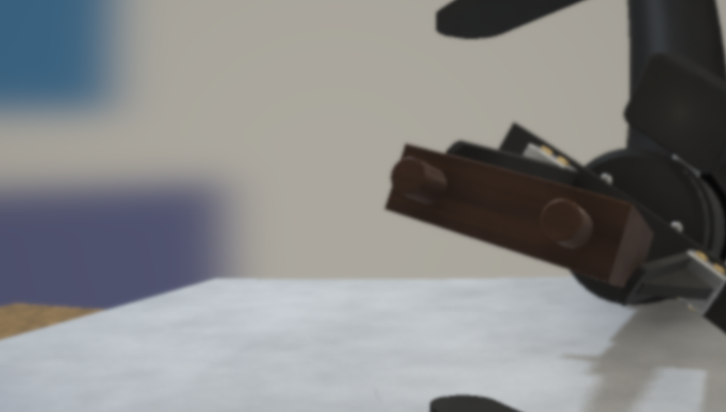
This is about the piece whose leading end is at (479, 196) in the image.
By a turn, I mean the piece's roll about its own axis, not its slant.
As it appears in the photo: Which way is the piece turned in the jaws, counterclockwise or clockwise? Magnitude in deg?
counterclockwise, 17.8°
